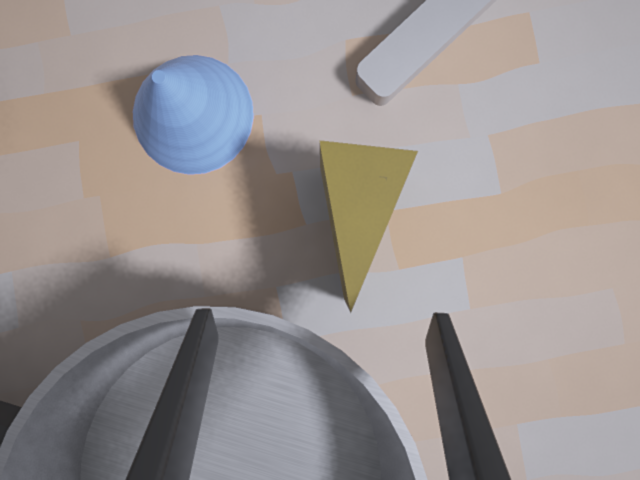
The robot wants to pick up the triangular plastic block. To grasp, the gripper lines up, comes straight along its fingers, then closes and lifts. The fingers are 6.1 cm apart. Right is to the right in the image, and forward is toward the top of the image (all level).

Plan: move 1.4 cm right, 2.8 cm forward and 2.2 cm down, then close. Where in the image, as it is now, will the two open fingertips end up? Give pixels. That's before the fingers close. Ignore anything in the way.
[272, 228] and [452, 231]

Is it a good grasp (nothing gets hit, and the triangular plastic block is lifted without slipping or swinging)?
Yes.

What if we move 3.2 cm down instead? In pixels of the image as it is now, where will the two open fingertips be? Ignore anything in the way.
[237, 308] and [406, 312]

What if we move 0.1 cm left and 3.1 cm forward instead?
[214, 214] and [425, 218]

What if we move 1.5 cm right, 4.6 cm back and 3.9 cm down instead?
[279, 431] and [443, 434]
